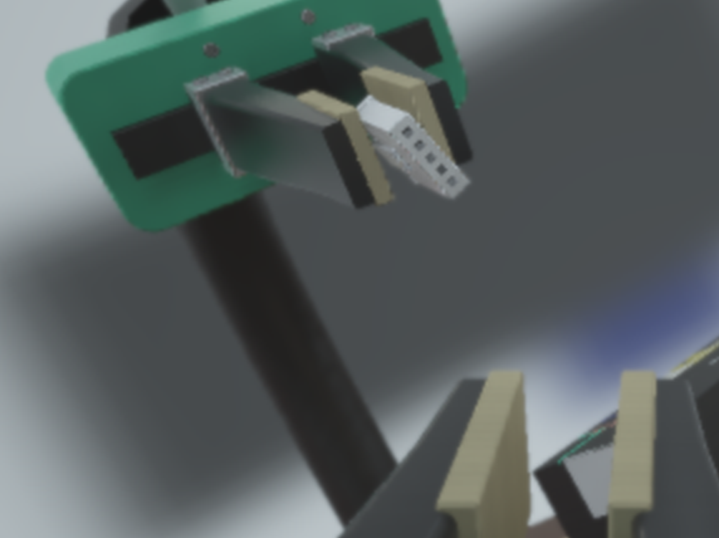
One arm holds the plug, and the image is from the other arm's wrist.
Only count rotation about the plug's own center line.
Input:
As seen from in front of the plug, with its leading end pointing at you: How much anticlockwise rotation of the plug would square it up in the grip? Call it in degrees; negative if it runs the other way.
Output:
-22
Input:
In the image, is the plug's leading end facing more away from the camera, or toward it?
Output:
Toward
